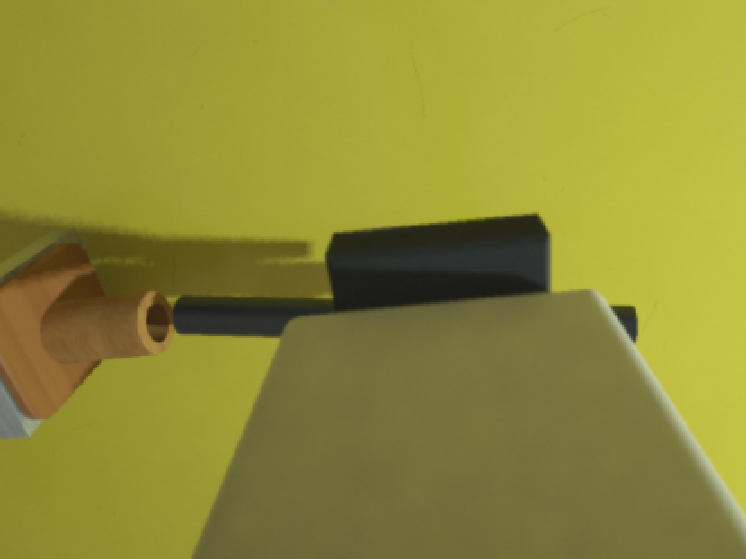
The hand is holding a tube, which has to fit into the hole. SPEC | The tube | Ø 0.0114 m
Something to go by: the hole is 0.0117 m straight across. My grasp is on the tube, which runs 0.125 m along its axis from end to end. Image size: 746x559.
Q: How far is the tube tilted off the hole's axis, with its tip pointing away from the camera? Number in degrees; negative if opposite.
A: 1
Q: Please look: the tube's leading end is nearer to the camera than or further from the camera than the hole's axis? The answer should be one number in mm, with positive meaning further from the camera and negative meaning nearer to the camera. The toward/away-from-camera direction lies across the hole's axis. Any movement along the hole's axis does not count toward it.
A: 0
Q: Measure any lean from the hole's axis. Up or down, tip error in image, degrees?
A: Up 7°
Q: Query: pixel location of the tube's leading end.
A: (183, 315)
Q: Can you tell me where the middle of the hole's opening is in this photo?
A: (157, 322)
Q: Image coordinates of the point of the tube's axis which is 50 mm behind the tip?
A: (356, 319)
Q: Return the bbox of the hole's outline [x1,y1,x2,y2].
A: [145, 302, 169, 342]
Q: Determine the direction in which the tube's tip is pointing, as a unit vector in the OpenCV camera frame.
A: [-1.00, -0.02, 0.08]
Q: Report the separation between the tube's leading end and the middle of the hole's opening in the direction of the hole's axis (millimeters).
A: 8 mm
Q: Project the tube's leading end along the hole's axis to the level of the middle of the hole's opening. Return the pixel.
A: (157, 317)
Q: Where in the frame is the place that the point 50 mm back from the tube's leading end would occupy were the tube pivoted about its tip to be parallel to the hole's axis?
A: (355, 296)
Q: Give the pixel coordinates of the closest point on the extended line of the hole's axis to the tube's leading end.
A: (184, 319)
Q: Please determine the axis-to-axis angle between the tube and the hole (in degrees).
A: 7°
